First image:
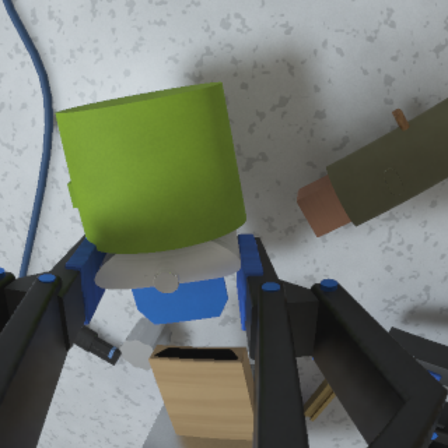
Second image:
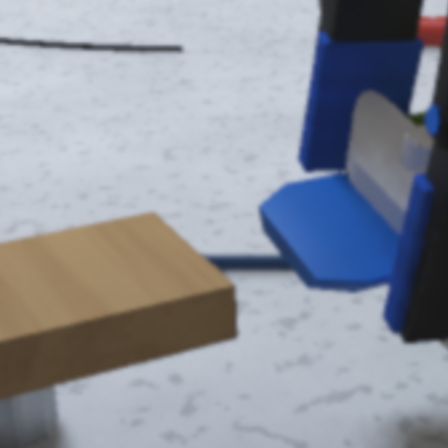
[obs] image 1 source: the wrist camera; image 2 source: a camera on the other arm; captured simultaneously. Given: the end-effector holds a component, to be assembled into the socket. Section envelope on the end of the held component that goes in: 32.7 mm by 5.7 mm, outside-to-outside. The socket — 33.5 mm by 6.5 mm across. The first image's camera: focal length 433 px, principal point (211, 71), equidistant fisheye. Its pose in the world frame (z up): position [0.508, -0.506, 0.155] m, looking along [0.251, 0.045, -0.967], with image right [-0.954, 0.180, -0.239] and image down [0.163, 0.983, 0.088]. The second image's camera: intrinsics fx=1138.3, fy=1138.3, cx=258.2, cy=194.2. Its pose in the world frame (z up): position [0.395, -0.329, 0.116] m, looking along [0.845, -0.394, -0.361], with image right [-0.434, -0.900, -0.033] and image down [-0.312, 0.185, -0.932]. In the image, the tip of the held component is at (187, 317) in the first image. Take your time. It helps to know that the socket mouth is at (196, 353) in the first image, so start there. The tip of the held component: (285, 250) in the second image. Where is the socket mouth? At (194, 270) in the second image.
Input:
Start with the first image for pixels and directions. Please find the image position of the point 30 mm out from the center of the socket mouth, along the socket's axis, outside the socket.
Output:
(180, 291)

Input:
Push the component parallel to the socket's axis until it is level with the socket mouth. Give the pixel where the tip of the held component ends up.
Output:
(196, 353)

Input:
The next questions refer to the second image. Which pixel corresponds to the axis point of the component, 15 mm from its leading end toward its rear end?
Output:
(356, 233)

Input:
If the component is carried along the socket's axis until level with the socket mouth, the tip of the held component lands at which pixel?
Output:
(194, 271)

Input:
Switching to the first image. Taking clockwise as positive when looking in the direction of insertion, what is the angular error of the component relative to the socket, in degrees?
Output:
-14.3°

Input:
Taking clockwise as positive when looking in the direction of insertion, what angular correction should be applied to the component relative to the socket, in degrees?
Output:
14.3°

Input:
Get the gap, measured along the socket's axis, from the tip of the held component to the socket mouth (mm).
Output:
18.0

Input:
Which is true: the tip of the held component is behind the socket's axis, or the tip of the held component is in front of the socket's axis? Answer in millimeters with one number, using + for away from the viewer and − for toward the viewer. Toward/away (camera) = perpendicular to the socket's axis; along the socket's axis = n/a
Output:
0.2

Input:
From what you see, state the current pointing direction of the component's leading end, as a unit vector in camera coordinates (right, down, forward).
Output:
[0.18, 0.98, 0.04]

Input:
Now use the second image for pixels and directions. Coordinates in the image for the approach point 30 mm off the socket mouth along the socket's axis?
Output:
(342, 236)

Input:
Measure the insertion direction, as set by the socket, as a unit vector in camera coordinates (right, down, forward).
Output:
[-0.90, 0.18, -0.39]

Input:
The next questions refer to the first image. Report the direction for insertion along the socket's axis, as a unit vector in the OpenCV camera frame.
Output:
[0.18, 0.98, 0.04]
